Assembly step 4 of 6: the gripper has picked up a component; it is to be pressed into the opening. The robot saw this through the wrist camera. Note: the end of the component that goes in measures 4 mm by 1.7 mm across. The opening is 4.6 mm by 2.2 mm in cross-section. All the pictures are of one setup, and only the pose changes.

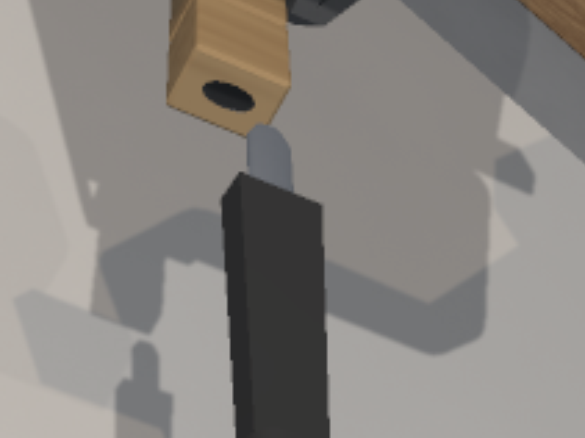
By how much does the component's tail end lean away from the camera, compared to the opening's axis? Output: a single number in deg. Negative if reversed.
7
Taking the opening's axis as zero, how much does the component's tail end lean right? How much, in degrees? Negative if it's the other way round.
0
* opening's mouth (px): (228, 96)
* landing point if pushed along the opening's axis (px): (266, 92)
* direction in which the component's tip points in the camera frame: [-0.04, -0.72, 0.70]

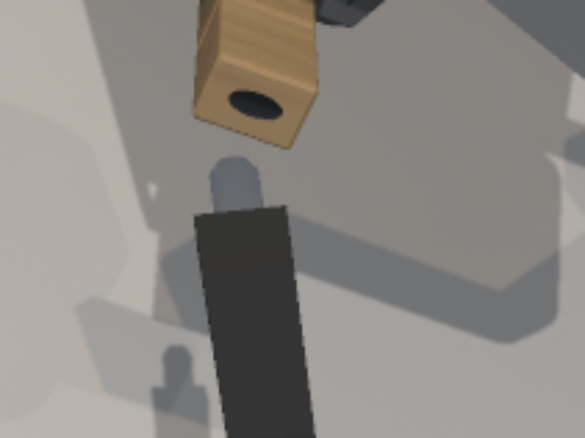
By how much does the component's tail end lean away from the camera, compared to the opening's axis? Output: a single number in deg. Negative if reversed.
2
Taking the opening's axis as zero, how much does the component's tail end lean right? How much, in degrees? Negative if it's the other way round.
5
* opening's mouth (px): (255, 105)
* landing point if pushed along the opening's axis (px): (232, 140)
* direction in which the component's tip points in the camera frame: [-0.11, -0.66, 0.75]

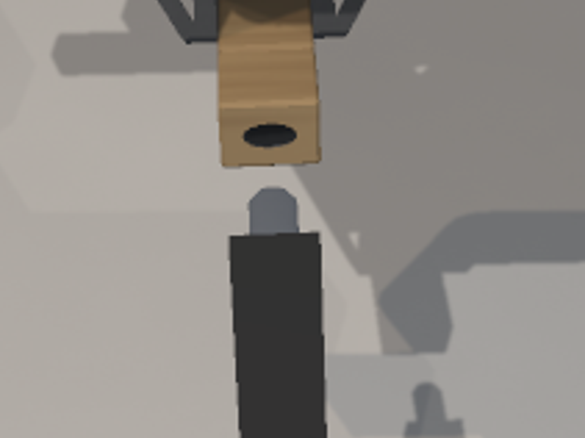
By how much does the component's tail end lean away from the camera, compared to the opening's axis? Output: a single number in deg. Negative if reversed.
0
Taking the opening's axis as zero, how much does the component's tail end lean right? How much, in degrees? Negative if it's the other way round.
0
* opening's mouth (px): (270, 135)
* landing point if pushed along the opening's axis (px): (270, 135)
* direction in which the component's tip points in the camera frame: [-0.03, -0.60, 0.80]

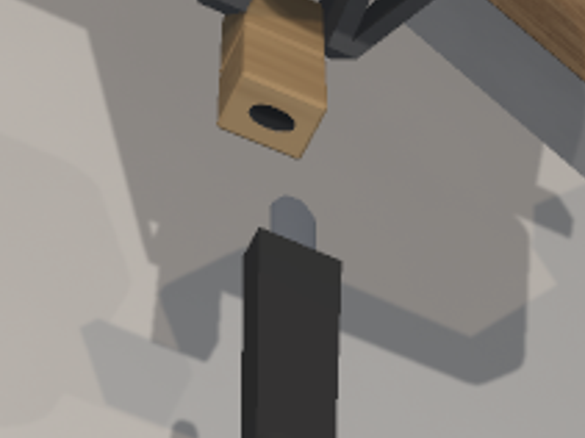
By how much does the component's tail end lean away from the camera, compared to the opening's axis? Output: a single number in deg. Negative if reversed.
-1
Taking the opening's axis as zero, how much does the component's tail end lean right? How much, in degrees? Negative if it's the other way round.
-1
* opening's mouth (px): (272, 118)
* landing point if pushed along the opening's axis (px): (291, 85)
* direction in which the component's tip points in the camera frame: [0.01, -0.58, 0.82]

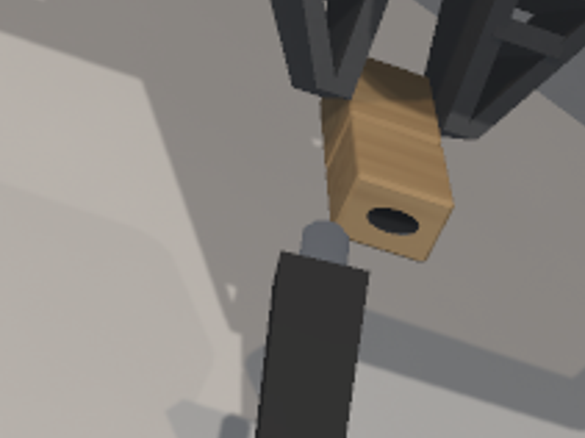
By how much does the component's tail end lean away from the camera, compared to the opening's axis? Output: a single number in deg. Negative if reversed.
-5
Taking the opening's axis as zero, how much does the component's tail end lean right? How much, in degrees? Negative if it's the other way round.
-6
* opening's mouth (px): (392, 221)
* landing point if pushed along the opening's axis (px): (327, 223)
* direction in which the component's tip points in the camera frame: [0.08, -0.53, 0.85]

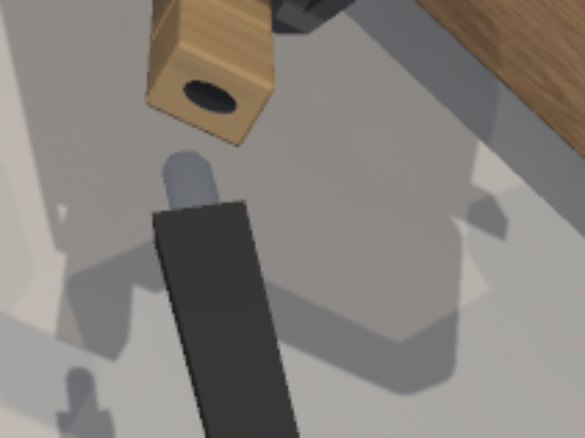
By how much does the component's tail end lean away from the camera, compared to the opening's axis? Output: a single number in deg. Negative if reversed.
5
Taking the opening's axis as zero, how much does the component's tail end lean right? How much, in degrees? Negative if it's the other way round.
9
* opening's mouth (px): (210, 97)
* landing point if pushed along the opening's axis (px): (183, 138)
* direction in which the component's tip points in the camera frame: [-0.19, -0.67, 0.72]

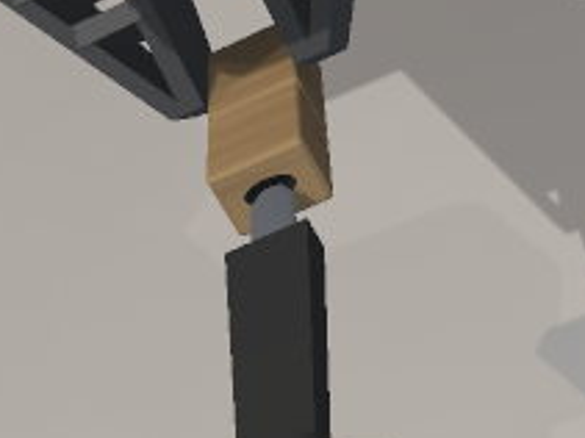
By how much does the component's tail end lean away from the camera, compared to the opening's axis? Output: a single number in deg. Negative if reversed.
0
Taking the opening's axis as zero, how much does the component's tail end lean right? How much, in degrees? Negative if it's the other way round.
0
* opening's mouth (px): (270, 190)
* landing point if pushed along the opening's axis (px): (271, 191)
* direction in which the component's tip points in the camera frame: [-0.04, -0.60, 0.80]

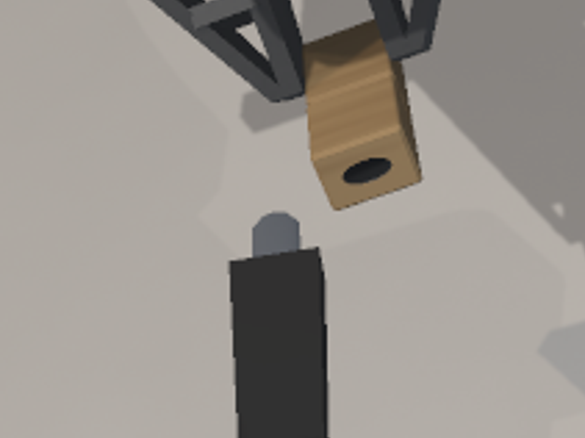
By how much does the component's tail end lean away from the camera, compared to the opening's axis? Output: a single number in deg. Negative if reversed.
-3
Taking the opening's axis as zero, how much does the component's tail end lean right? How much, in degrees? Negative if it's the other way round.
0
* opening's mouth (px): (367, 171)
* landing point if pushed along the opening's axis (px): (271, 136)
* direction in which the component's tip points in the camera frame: [-0.03, -0.55, 0.84]
